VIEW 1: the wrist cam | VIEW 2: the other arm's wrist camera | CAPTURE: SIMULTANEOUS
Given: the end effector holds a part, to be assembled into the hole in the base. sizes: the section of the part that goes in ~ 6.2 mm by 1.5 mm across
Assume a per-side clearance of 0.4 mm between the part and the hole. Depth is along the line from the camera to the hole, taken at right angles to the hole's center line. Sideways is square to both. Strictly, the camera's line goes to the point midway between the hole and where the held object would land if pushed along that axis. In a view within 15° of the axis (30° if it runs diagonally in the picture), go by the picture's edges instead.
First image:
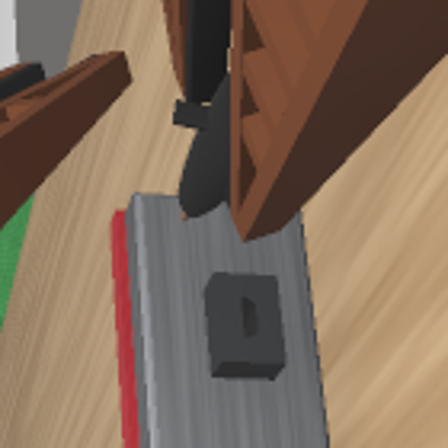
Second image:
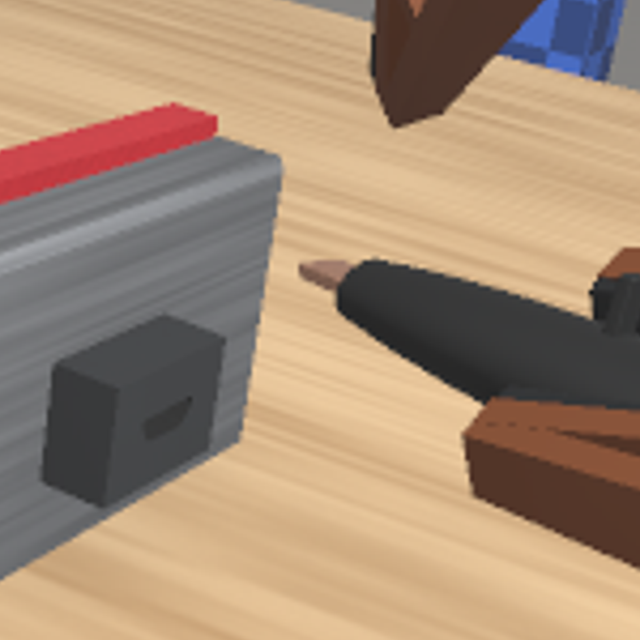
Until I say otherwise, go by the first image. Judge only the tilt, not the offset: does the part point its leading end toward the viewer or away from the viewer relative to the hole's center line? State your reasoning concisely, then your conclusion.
Leading end at [186, 205]
20 mm back along its center line: [224, 149]
If it were straight, that would be at [222, 130]
The difference has a component of 15.2 px toward the viewer
At about 5.84 px/mm, that's 15.2 / 5.84 = 2.6 mm
Its rear end leans asin(2.6 / 20) = 7° that way, so its leading end points away from the viewer
So: Away
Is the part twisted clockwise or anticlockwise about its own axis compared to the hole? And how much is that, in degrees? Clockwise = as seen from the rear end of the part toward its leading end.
Clockwise, 9°
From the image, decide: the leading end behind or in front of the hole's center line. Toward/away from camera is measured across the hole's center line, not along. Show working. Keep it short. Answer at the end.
The first image: leading end at [186, 205], hole at [250, 317]
The second image: leading end at [317, 269], hole at [166, 420]
Let g be the gap along the axis, d the offset away from the first image's camera, and s the offset to the right in the first image
s ≈ -16.6 mm
In the first image it looks 8.9 mm out along the axis: 0.53 g + 0.84 d + 0.07 s = 8.9
In the second image it looks 6.8 mm out along the axis: 0.89 g + 0.46 d - 0.01 s = 6.8
Solving: g = 1.9 mm, d = 10.8 mm
So: Behind
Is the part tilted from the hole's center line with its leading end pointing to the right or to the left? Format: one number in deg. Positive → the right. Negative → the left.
-4
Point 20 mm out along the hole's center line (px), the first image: [292, 252]
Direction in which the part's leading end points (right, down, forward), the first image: [-0.23, 0.23, 0.94]
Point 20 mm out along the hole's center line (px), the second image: [392, 512]
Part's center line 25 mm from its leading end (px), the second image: [573, 378]
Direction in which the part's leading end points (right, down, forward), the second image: [-0.76, -0.37, 0.54]
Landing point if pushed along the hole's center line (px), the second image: [297, 262]
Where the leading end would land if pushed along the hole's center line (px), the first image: [183, 212]
